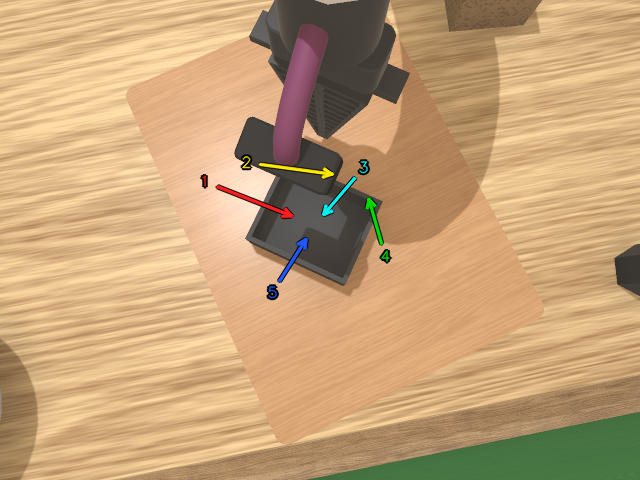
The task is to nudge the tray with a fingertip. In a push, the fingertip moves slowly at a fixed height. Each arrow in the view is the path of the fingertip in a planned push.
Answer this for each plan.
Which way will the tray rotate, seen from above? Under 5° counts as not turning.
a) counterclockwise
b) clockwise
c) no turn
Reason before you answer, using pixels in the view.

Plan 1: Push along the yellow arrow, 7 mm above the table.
Center of mass: (314, 224)
Path: (260, 164) to (331, 174)
Looking along the push, its line passes 49 mm left of the center of mass.
Pushing on the left turns it clockwise.
Answer: b
